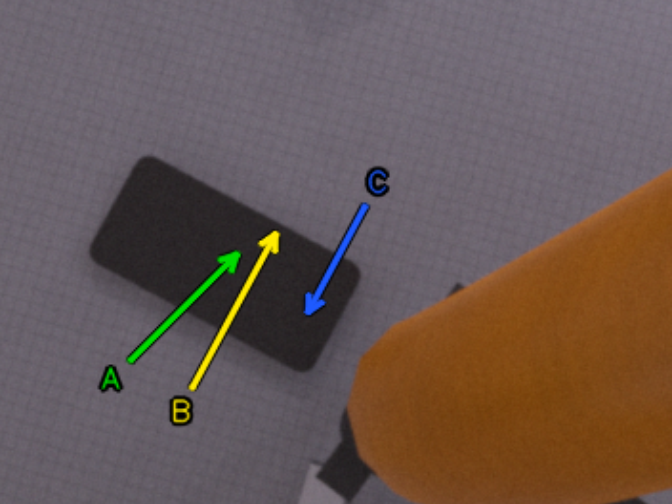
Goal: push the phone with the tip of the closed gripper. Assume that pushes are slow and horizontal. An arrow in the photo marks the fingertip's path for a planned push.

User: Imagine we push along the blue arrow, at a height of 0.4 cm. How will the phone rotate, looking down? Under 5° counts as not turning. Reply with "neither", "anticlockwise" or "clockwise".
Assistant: clockwise
